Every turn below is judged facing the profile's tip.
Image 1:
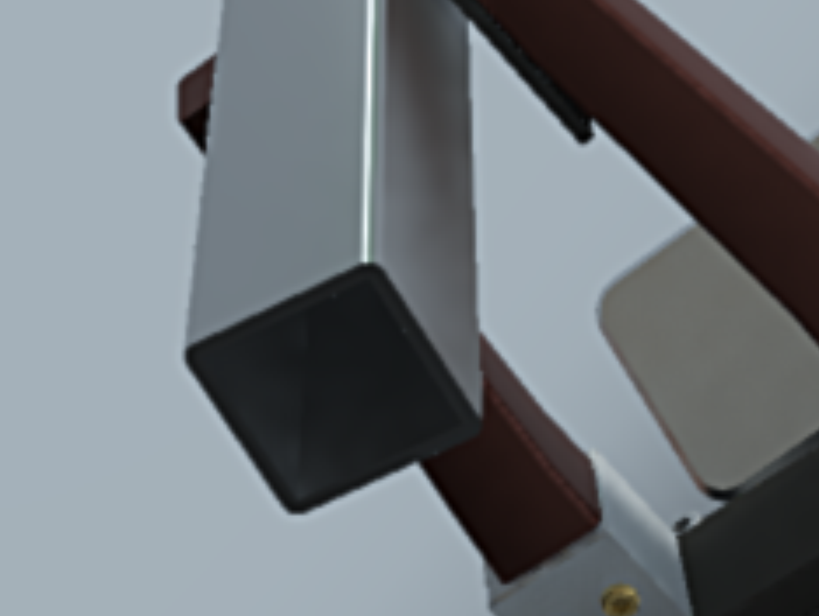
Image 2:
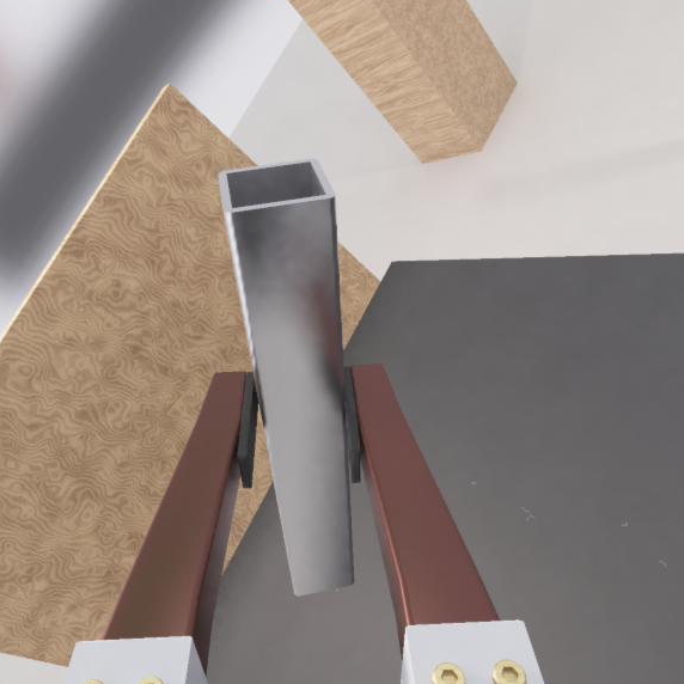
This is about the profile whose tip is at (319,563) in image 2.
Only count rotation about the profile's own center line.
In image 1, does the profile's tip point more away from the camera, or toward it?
toward

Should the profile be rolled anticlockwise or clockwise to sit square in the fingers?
anticlockwise

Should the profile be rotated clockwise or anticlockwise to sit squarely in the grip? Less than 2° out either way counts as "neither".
anticlockwise
